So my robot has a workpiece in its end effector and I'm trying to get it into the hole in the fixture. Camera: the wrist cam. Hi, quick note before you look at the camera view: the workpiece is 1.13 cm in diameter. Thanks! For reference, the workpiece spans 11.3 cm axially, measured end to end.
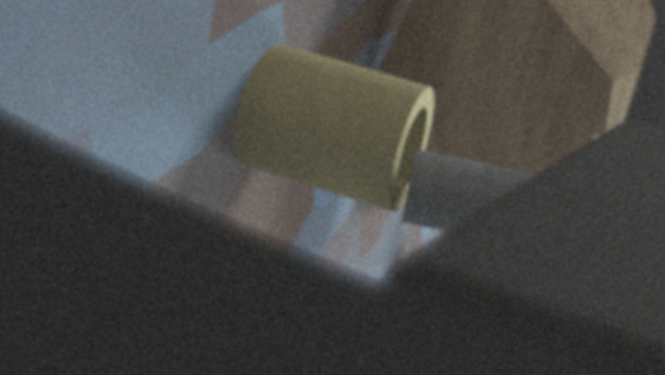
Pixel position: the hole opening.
(412, 149)
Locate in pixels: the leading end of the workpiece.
(408, 185)
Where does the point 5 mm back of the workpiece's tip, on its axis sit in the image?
(440, 192)
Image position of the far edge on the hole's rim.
(420, 153)
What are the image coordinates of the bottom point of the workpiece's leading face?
(401, 222)
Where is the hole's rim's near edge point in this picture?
(403, 146)
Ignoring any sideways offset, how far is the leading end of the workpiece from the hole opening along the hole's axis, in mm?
1.4 mm
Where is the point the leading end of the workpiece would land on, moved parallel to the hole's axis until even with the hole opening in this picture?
(400, 183)
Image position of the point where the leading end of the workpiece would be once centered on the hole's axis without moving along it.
(420, 152)
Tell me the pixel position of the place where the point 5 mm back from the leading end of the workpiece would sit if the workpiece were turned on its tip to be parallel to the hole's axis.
(439, 194)
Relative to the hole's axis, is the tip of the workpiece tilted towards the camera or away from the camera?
Towards
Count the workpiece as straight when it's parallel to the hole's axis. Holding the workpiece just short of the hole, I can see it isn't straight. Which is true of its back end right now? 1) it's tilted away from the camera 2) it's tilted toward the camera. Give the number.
1
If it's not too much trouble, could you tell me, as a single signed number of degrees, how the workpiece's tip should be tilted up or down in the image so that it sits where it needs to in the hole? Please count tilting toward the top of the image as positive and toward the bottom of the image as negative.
+4°
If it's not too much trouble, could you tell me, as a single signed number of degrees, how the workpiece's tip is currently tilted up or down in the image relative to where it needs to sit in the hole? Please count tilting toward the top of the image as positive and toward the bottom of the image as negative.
-4°
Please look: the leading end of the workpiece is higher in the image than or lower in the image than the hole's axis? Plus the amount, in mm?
Lower, 5.4 mm
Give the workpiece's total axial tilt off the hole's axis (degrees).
13 deg
